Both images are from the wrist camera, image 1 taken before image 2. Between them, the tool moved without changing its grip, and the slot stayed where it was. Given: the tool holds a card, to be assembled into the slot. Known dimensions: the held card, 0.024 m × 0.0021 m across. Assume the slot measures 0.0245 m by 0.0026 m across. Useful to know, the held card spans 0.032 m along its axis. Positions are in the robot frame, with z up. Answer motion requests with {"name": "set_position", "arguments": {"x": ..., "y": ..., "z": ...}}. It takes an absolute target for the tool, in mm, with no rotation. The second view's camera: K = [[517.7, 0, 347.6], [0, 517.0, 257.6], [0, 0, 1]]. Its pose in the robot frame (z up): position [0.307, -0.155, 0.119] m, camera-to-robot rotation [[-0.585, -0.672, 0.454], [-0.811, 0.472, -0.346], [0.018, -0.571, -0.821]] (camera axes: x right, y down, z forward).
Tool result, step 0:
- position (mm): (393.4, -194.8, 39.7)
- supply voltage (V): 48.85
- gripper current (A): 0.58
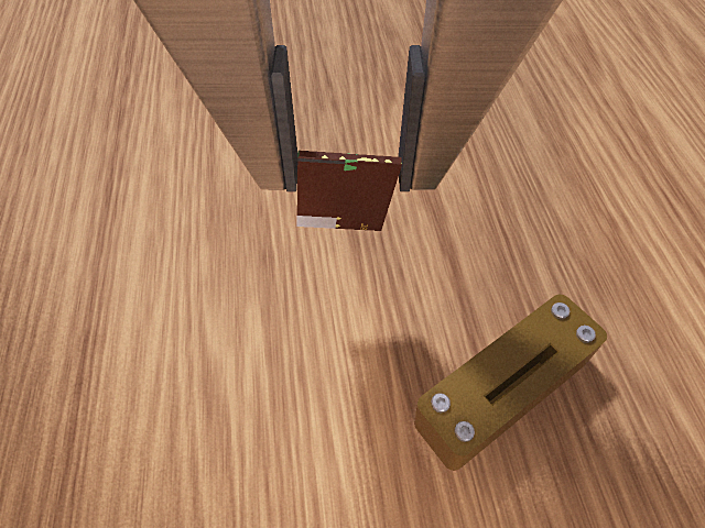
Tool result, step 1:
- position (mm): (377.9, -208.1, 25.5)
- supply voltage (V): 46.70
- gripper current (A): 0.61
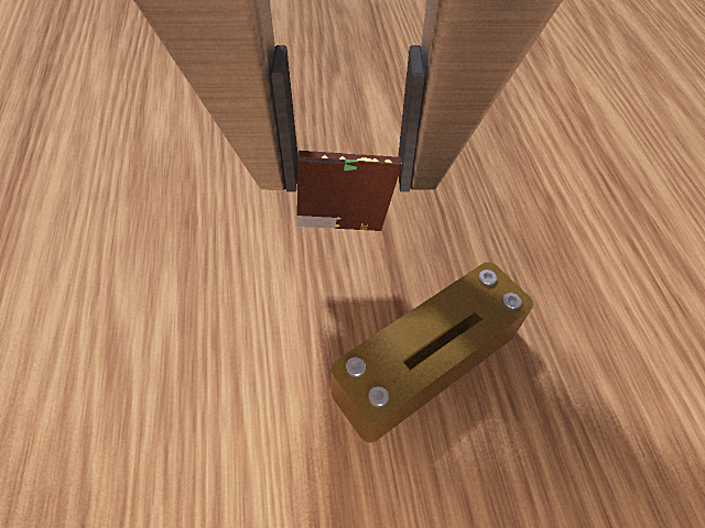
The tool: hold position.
{"name": "set_position", "arguments": {"x": 377.9, "y": -208.1, "z": 25.5}}
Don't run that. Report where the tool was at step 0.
(393.4, -194.8, 39.7)
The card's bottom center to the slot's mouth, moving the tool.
{"name": "set_position", "arguments": {"x": 335.1, "y": -210.5, "z": 21.7}}
